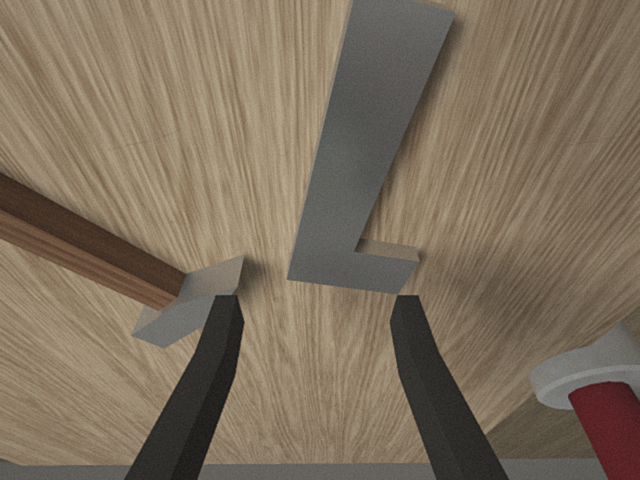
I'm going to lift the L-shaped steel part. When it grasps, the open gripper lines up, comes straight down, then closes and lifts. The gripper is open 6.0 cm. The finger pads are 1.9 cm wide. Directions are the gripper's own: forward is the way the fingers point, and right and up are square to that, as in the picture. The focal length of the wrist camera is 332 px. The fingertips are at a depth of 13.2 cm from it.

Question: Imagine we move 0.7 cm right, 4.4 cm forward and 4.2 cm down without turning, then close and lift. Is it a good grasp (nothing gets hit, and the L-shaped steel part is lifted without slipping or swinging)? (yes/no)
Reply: no

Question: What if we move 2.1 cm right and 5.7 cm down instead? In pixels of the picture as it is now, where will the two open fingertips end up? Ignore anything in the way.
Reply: [299, 371] and [414, 371]

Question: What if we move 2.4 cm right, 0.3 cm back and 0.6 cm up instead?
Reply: [301, 307] and [460, 307]

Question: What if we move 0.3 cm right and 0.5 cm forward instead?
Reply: [249, 299] and [397, 298]

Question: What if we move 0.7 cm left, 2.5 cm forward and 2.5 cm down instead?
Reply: [243, 295] and [363, 295]

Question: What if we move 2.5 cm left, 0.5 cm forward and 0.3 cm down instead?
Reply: [183, 303] and [328, 303]

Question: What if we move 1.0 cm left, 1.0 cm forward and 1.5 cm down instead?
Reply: [227, 308] and [361, 308]

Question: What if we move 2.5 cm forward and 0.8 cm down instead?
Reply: [252, 273] and [381, 273]

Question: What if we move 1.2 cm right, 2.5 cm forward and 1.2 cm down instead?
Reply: [279, 278] and [405, 278]
